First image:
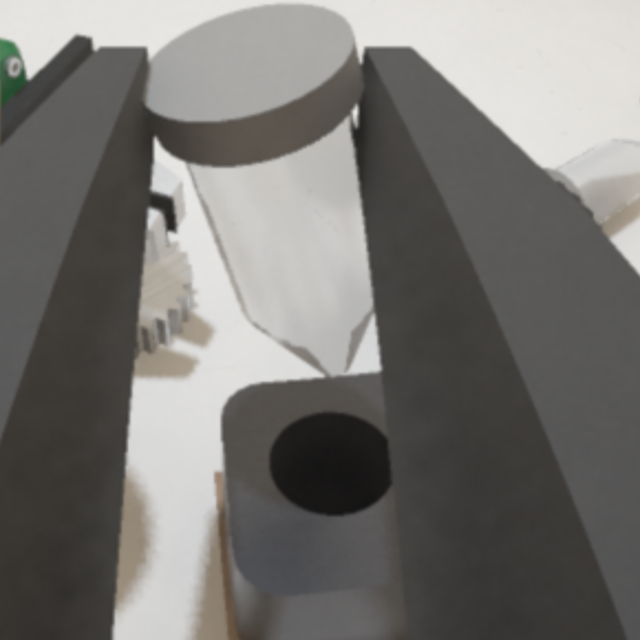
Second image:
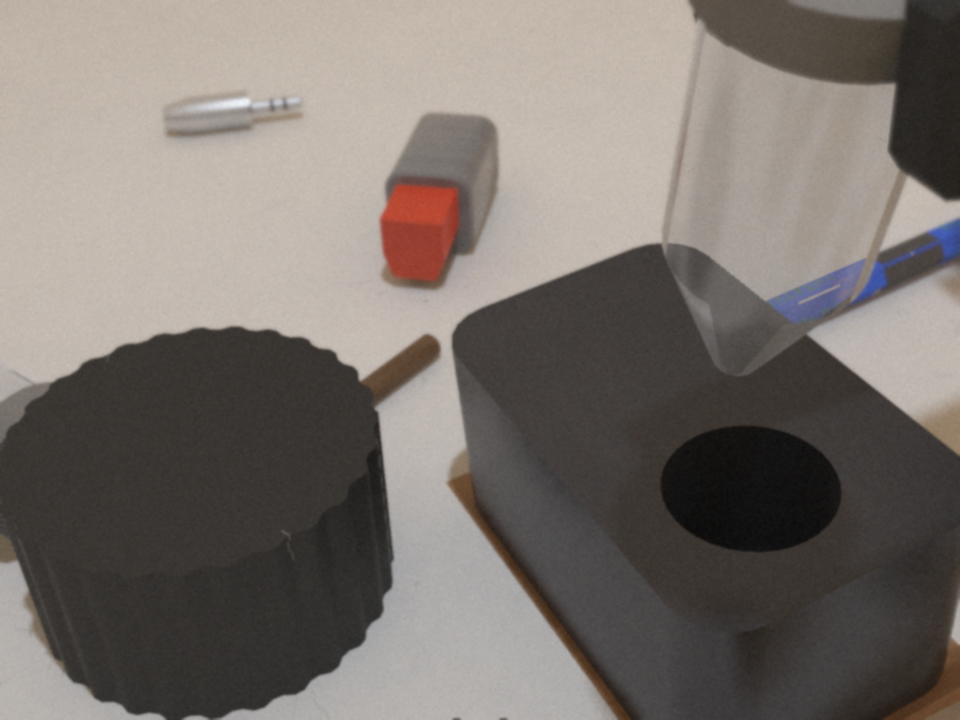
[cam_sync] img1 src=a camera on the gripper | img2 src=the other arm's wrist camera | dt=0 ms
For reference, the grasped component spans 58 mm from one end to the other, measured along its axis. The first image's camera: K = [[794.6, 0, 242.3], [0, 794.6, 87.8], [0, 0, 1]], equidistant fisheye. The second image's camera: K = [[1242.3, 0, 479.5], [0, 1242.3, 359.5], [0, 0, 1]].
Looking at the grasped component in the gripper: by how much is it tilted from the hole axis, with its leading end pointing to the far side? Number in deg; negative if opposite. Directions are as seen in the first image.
3
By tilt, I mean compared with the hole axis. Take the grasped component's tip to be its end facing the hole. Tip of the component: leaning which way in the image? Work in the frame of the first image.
Right
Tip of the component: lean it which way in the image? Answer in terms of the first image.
Left
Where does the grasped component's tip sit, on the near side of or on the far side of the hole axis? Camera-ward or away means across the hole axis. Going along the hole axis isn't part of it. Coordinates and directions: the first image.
Far side
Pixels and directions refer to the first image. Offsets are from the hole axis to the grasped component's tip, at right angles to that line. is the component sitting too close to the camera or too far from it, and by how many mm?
too far from the camera, 3.4 mm
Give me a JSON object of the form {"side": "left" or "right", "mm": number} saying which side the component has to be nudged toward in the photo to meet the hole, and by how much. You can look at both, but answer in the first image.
{"side": "right", "mm": 2.0}
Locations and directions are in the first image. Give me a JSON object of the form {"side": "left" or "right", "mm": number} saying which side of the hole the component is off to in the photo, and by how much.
{"side": "left", "mm": 2.0}
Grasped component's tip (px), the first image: (335, 364)
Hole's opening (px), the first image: (332, 461)
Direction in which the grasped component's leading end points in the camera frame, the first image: [0.25, 0.83, 0.50]
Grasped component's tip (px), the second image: (735, 357)
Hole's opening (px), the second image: (749, 485)
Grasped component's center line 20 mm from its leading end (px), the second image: (767, 240)
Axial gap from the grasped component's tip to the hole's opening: 24.1 mm
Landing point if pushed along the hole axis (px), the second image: (730, 501)
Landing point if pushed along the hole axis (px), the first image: (324, 445)
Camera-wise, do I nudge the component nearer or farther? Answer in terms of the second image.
farther
